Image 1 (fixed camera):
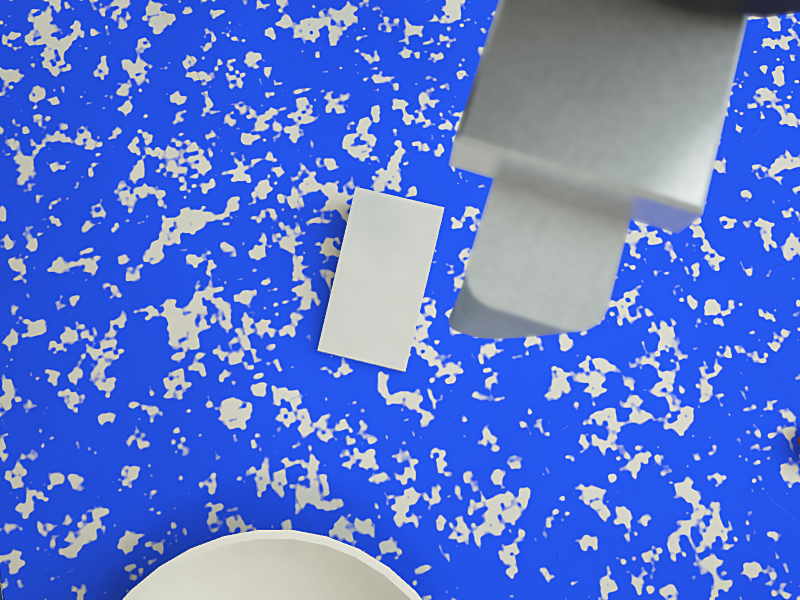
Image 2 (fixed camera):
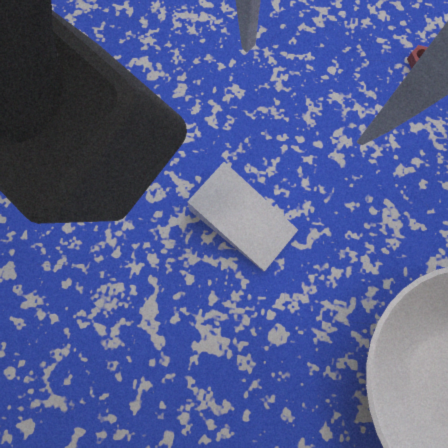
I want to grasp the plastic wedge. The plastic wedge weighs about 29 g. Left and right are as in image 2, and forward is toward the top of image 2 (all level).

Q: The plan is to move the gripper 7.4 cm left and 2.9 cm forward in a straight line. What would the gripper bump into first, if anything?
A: Nothing
